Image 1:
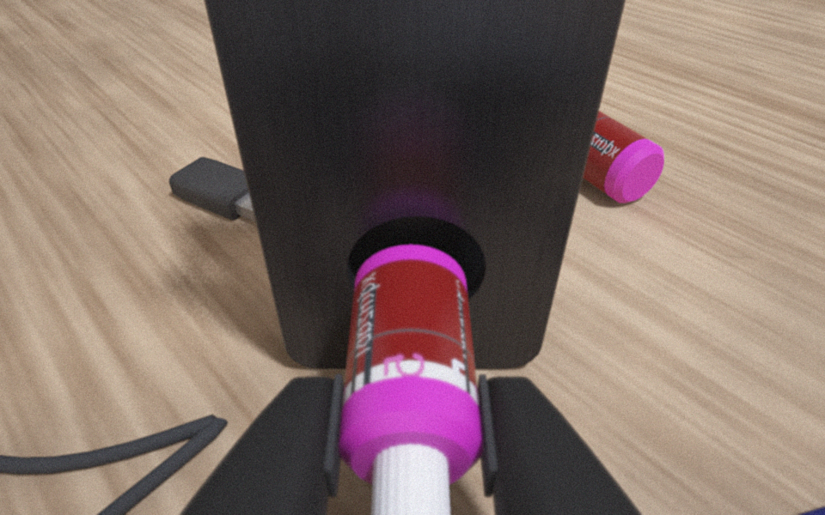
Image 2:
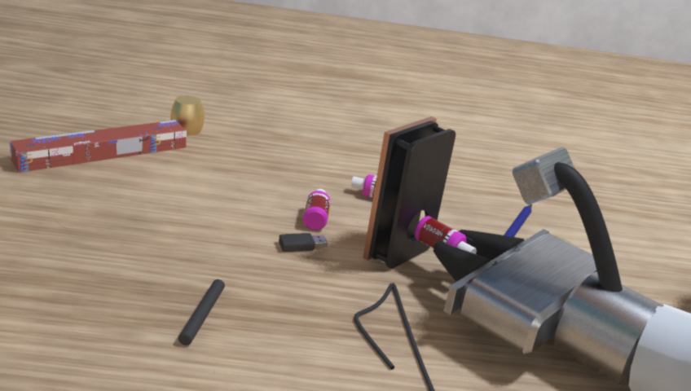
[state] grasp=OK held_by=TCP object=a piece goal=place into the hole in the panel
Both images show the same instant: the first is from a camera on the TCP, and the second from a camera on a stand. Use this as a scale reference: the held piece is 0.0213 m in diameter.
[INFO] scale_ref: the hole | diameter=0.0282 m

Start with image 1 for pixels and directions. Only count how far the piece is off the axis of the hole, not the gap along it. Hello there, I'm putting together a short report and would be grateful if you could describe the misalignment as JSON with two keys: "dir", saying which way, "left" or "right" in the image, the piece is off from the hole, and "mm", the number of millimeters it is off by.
{"dir": "left", "mm": 1.2}
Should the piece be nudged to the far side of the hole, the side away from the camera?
Yes
